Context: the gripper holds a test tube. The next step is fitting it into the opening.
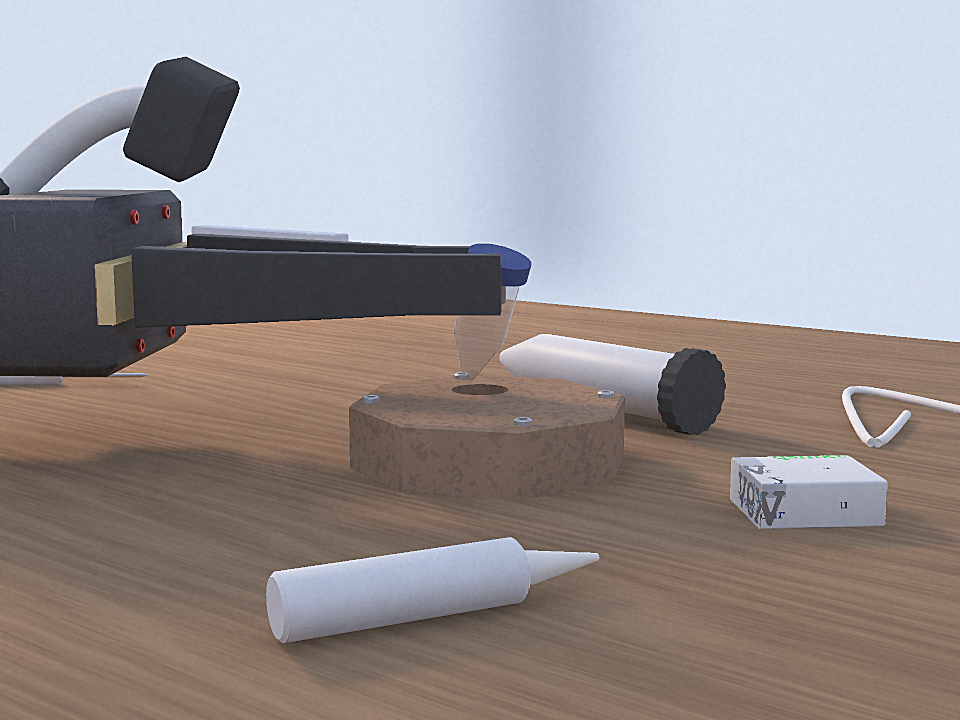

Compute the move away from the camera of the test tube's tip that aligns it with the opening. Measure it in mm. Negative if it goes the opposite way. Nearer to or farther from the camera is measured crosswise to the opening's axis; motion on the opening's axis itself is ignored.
-0.5
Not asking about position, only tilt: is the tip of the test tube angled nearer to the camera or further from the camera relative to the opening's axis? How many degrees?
further, 15°
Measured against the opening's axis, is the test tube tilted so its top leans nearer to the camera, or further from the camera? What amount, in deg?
nearer, 15°
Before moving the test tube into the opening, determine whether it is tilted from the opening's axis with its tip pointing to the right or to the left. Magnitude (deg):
left, 14°
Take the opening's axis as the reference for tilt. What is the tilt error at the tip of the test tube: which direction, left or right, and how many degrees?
Left, 14°
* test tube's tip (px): [467, 377]
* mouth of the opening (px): [480, 389]
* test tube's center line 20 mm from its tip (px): [481, 328]
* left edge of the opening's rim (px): [451, 389]
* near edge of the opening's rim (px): [480, 395]
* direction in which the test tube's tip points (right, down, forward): [-0.24, 0.88, 0.40]
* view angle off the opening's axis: 79°
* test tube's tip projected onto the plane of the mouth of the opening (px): [467, 389]
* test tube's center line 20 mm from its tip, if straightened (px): [467, 322]
